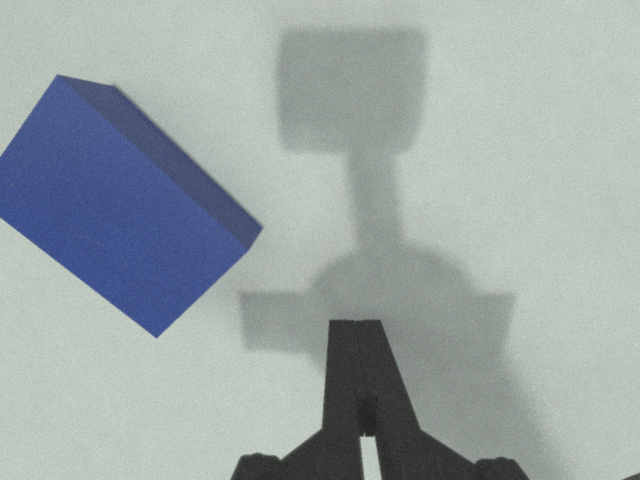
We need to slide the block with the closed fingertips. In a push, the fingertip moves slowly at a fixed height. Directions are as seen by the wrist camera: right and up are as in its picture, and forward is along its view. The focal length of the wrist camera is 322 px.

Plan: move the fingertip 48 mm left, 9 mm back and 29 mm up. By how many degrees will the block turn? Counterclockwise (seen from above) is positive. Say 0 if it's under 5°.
0

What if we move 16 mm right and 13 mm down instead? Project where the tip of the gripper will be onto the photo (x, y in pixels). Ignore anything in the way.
(401, 373)

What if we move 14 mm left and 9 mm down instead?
(314, 361)

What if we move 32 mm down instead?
(354, 428)
